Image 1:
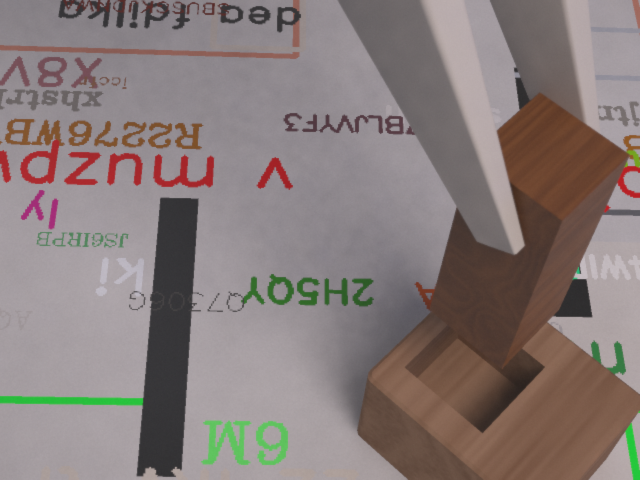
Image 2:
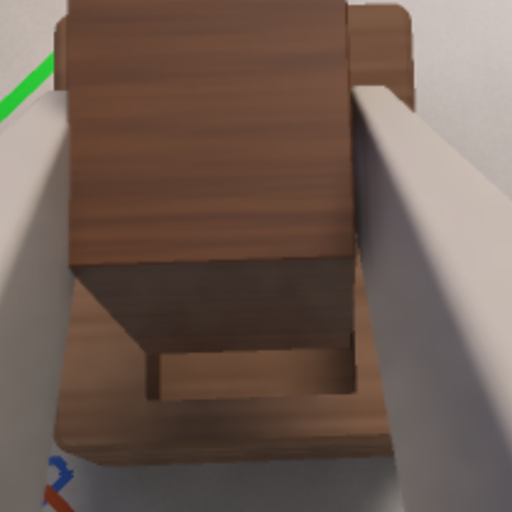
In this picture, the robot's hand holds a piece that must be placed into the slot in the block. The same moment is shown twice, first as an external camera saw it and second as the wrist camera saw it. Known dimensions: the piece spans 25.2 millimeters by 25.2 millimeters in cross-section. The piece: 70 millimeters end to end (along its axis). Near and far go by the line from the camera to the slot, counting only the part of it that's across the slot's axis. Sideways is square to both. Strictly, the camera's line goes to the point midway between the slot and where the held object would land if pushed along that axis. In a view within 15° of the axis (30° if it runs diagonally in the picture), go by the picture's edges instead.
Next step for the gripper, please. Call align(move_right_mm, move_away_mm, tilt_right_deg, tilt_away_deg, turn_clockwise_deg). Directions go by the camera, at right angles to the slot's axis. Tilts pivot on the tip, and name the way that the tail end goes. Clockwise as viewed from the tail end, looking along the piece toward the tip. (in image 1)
align(0.5, 1.3, 0, 0, 0)
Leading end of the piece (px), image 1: (494, 310)
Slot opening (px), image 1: (475, 367)
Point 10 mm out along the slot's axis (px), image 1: (480, 351)
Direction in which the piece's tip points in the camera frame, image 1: [-0.05, 0.54, 0.84]
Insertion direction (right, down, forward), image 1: [-0.05, 0.54, 0.84]
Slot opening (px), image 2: (249, 292)
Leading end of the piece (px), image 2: (246, 251)
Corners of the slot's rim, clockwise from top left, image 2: (144, 194), (349, 187), (356, 393), (146, 401)
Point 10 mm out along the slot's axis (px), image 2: (246, 282)
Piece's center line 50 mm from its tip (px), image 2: (222, 168)
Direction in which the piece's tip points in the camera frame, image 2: [-0.02, 0.24, 0.97]
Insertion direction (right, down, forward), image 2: [-0.01, 0.24, 0.97]
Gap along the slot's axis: 0.0363 m
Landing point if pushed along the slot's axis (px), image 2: (258, 292)
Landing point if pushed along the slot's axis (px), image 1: (472, 370)
